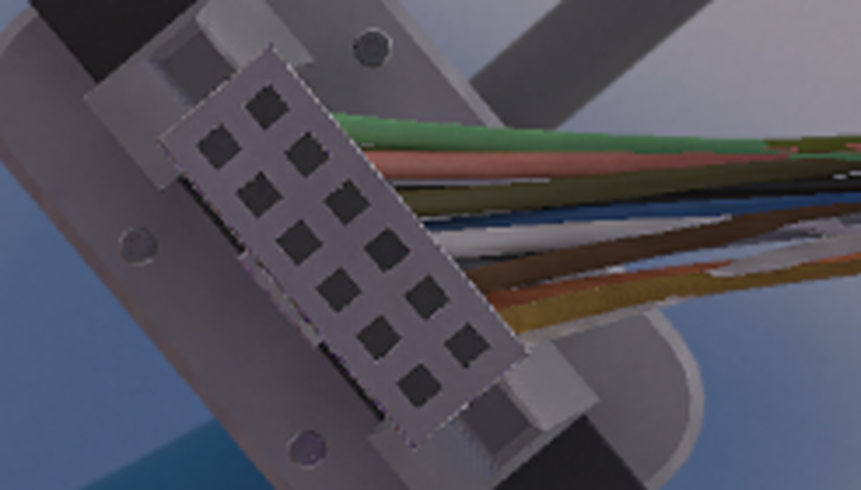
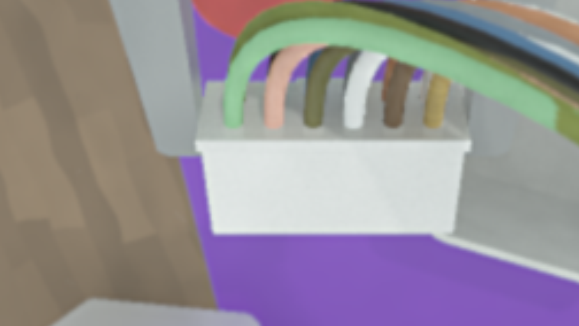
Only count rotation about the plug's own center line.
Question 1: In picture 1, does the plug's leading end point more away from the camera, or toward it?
Toward

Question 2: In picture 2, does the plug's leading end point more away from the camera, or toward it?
Away
